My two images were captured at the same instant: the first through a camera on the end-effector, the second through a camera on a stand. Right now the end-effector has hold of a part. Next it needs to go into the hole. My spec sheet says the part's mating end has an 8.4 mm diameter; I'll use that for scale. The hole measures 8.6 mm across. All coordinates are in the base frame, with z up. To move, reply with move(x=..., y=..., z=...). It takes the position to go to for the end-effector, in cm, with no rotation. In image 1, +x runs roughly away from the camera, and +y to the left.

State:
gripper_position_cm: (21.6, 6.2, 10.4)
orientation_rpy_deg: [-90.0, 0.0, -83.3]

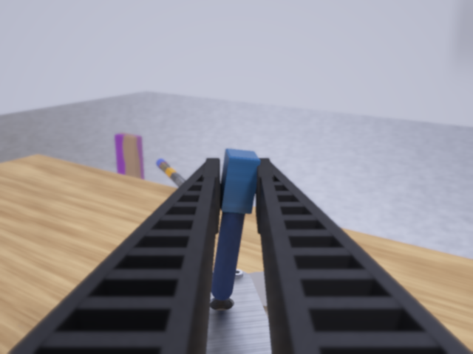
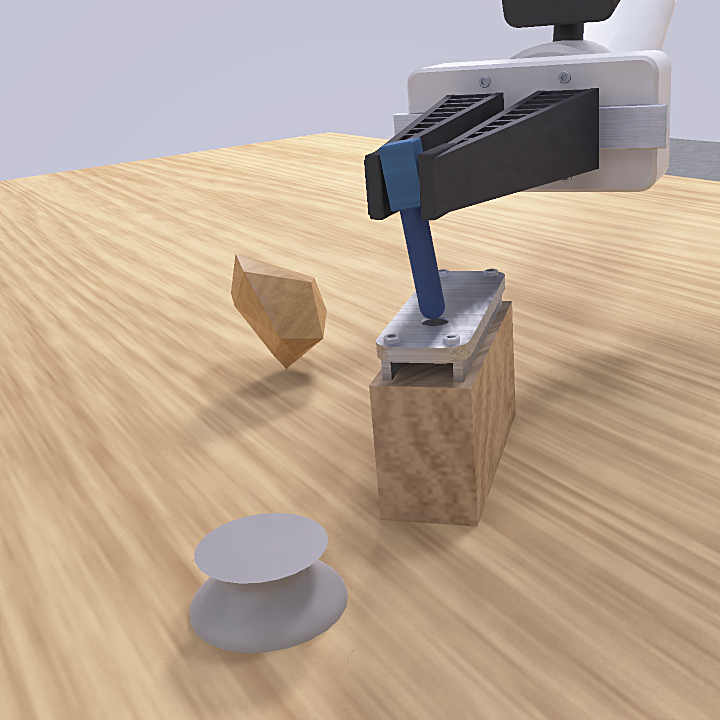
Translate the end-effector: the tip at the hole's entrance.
move(x=21.5, y=6.2, z=10.3)
